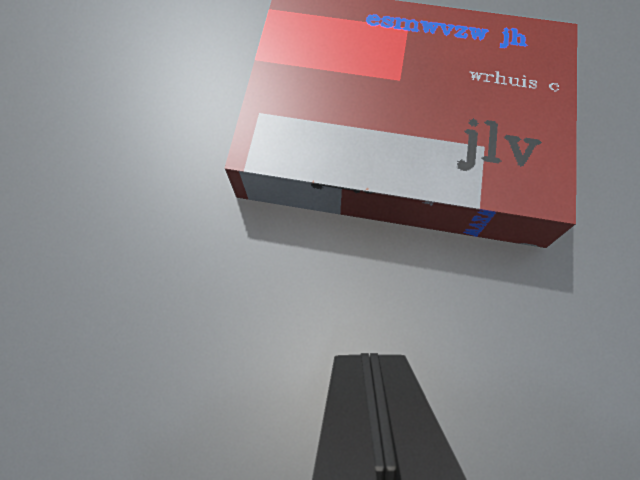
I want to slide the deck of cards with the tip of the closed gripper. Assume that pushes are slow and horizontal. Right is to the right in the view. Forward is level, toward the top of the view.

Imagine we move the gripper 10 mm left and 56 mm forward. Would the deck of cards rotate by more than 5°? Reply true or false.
true

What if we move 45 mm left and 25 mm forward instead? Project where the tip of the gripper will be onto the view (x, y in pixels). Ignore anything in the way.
(184, 265)

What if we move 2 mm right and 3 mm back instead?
(379, 377)

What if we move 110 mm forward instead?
(356, 1)

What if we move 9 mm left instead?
(329, 365)
